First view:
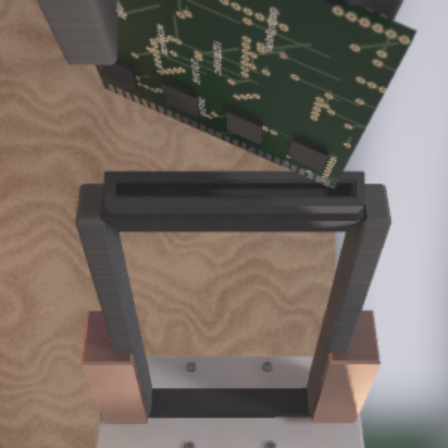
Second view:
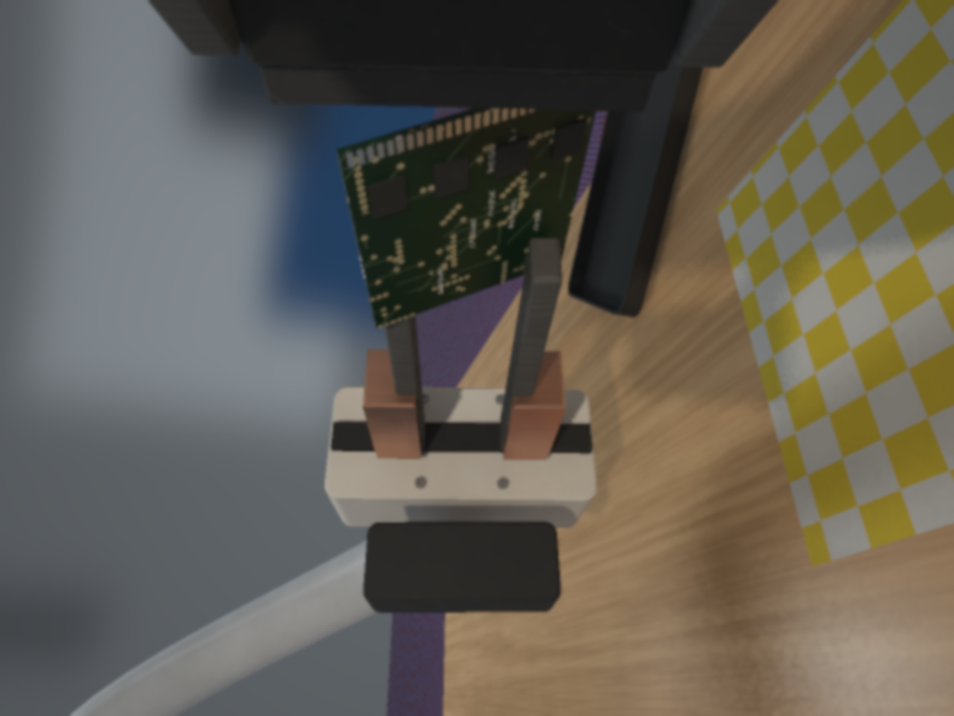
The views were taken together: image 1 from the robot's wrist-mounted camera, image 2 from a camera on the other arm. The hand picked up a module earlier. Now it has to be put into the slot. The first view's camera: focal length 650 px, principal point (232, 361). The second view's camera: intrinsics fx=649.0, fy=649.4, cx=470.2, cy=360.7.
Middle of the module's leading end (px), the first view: (220, 136)
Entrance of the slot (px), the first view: (234, 188)
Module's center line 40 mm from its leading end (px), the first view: (217, 41)
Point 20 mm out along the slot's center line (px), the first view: (236, 161)
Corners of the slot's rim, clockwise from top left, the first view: (114, 181), (354, 182), (354, 195), (115, 195)
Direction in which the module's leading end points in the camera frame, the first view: [-0.01, 0.04, 1.00]
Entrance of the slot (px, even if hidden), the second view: (458, 90)
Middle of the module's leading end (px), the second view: (476, 109)
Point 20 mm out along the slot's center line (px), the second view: (457, 176)
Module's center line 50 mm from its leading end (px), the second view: (471, 264)
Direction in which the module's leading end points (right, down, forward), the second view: [0.02, -0.47, -0.88]
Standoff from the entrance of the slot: 11.1 mm
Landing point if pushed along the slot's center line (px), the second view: (478, 58)
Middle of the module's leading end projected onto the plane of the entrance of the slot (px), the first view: (220, 152)
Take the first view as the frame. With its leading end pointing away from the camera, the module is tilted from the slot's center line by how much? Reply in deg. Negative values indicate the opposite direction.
-1
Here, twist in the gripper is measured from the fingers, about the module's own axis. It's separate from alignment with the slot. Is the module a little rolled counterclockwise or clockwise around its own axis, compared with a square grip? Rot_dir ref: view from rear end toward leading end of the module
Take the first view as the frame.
Clockwise
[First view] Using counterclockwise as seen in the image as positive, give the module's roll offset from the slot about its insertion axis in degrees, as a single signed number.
-24
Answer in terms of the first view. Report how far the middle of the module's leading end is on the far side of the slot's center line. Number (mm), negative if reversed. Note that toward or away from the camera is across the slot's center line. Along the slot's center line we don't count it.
8.6
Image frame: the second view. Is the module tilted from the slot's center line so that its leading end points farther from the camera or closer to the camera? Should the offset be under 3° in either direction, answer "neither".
neither
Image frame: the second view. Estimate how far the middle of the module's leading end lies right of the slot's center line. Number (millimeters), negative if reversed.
3.2
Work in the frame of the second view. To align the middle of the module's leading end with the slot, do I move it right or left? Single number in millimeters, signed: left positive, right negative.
3.2
